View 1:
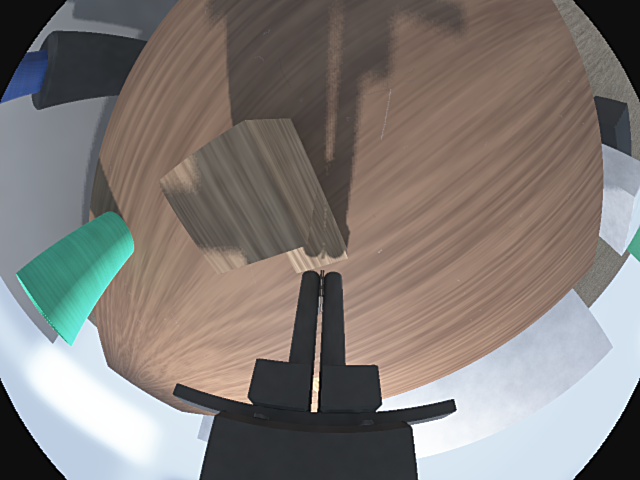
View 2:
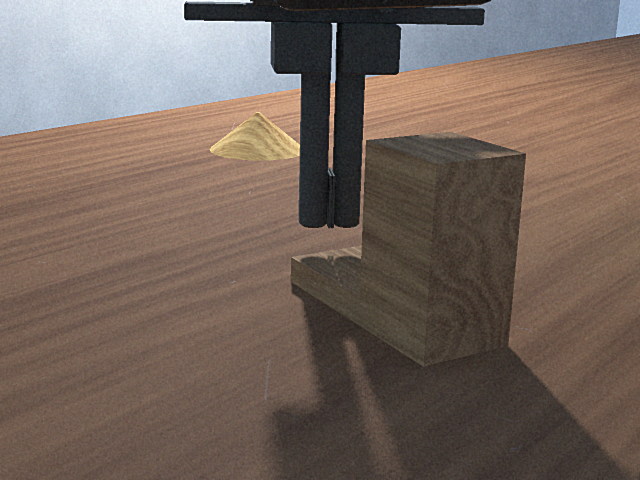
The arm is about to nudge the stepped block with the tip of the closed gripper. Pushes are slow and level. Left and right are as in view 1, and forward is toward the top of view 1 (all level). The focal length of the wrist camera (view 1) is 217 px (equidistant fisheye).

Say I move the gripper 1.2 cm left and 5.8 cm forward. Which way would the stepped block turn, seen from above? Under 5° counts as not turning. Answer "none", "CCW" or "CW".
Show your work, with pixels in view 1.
The push goes from (321, 279) to (295, 182).
In view 1, it goes mostly up.
The center of mass is at (268, 190). Projected to the push's height, it's at (272, 185).
The push's line passes right of the center of mass.
Pushing up, right of the center of mass, turns it counterclockwise.
Answer: CCW

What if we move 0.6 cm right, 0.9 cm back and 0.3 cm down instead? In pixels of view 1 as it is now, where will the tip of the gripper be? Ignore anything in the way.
(331, 287)

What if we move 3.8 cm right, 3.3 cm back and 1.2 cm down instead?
(373, 301)
